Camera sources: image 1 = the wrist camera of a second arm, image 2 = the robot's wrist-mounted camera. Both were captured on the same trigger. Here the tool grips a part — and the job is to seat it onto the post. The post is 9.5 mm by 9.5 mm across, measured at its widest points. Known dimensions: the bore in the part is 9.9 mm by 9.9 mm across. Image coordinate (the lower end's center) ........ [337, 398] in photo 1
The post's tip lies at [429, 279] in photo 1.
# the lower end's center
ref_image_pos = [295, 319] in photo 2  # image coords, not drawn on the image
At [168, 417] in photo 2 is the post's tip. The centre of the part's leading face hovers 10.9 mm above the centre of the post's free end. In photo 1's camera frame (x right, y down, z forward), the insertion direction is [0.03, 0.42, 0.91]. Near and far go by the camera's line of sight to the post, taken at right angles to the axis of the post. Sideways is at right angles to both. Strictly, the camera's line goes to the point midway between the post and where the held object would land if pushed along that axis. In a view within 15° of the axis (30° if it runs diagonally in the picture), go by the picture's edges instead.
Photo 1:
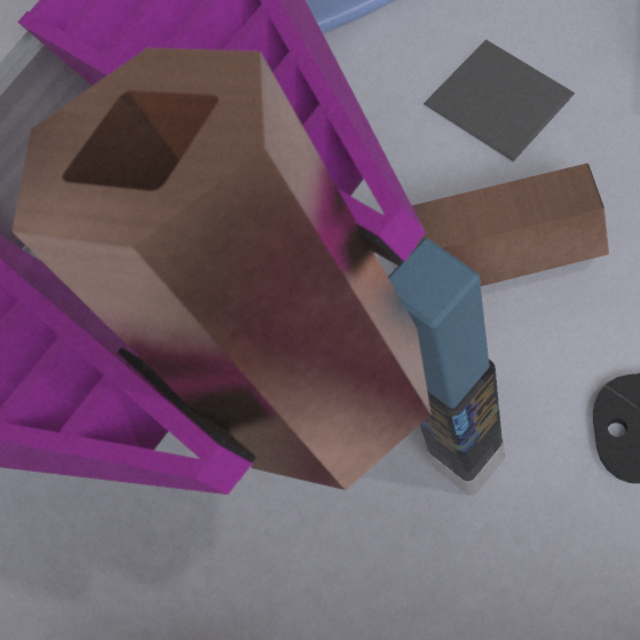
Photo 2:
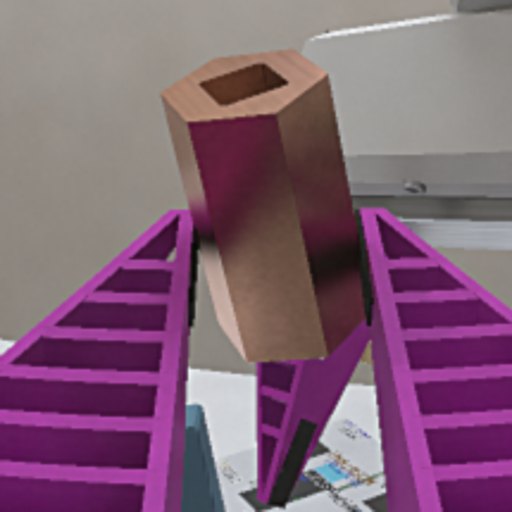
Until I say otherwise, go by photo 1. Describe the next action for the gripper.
Tilt the part's rear end 8° right and 15° to the near side, pivoting on its lower end. Roll it 21° clockwise, as seen from its rear end. Shift the part 15 mm right and 16 mm to the far side. Then slide it straight on.
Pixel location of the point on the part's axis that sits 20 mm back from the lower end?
[256, 290]
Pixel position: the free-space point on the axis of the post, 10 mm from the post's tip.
[420, 242]
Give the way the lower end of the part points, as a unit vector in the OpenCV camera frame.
[0.25, 0.57, 0.78]
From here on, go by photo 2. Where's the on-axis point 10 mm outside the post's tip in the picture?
[155, 357]
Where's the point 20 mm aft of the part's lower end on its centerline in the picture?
[270, 208]
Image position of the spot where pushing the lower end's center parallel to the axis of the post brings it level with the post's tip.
[307, 384]
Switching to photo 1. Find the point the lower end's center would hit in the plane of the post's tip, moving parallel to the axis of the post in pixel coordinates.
[354, 428]
